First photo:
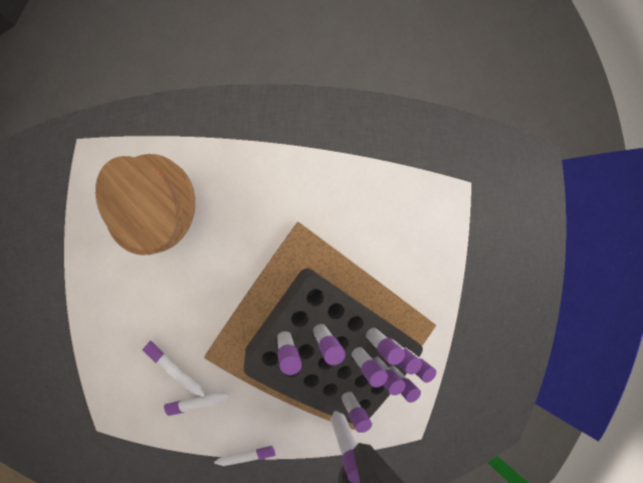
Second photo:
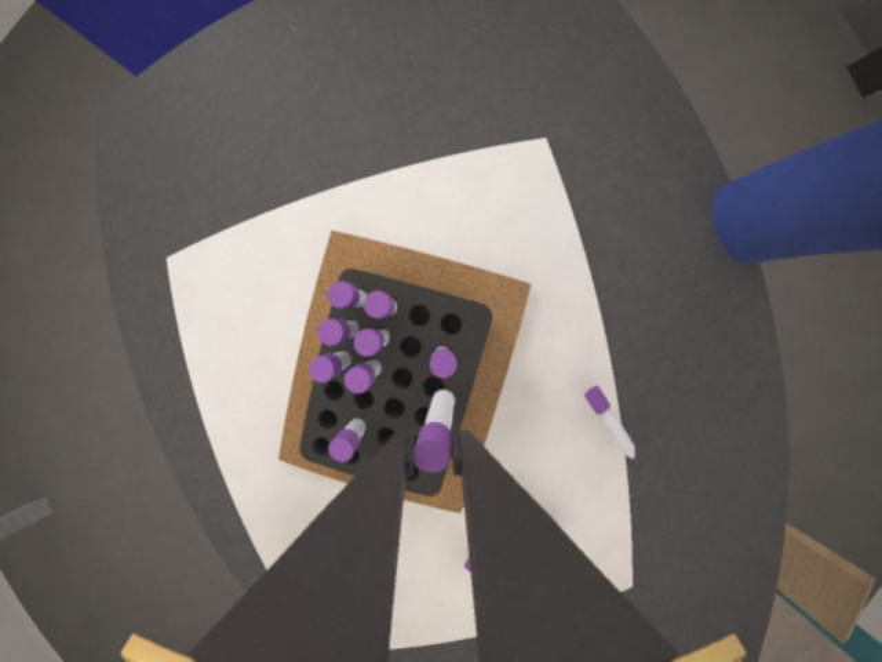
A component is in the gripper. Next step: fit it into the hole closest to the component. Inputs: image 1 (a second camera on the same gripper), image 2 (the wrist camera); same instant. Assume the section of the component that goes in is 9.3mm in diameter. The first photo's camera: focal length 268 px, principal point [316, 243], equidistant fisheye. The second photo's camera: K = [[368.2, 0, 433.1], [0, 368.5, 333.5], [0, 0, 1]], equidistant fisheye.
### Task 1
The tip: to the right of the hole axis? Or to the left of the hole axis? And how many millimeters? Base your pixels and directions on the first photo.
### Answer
left, 3.2 mm
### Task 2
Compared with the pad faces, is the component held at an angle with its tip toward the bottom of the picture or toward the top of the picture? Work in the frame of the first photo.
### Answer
down
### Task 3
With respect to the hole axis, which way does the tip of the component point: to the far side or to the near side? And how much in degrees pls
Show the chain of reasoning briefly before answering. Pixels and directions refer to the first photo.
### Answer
If it were straight, the component would be seen about 42° from end-on
It's seen about 34° from end-on
Its tail end leans 42 - 34 = 8° to the near side, so its tip points to the far side
Final answer: far side, 8°
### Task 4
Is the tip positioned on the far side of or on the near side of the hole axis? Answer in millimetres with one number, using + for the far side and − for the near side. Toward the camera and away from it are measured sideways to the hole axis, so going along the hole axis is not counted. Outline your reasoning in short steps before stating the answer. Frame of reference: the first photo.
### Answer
Tip at [335, 412], hole at [330, 389]
Gap along the axis ≈ 20.0 mm
Pushed straight in, it lands at [328, 395]
Its miss has a component of 4.7 px to the far side
Scale that way ≈ 1.07 px/mm
Offset = 4.7 / 1.07 = 4.4 mm
Final answer: 4.4
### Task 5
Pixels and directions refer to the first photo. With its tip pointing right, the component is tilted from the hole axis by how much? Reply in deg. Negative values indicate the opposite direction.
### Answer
2
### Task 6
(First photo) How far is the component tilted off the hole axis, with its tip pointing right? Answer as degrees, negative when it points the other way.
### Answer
2
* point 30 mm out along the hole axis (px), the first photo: [342, 415]
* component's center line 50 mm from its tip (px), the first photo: [354, 461]
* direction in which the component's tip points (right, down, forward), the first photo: [-0.12, 0.06, 0.99]
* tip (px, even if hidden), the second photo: [444, 394]
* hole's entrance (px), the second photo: [433, 386]
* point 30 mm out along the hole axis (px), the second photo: [432, 399]
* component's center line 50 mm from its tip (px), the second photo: [434, 441]
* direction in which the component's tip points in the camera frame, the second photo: [0.10, -0.16, 0.98]
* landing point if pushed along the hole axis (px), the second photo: [444, 386]
